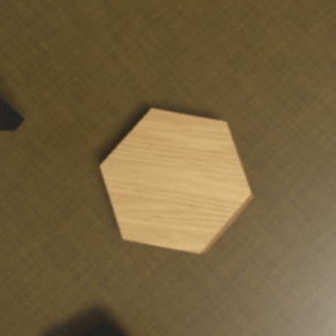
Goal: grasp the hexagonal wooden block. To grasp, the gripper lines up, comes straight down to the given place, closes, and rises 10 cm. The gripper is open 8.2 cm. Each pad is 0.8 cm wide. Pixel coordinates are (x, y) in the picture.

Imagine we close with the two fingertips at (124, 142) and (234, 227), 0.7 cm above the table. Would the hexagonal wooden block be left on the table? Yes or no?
No
